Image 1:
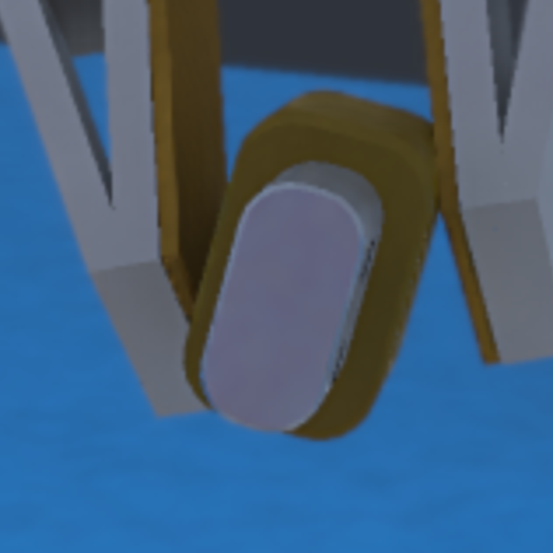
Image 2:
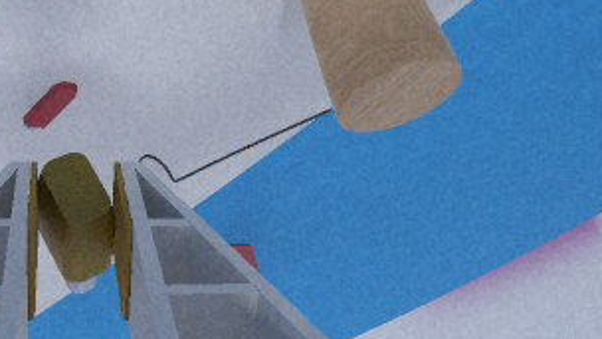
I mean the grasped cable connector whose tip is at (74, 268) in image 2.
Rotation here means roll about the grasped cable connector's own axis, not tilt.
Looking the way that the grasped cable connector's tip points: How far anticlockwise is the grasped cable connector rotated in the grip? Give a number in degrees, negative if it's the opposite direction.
25
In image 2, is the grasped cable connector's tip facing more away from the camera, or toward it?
Away
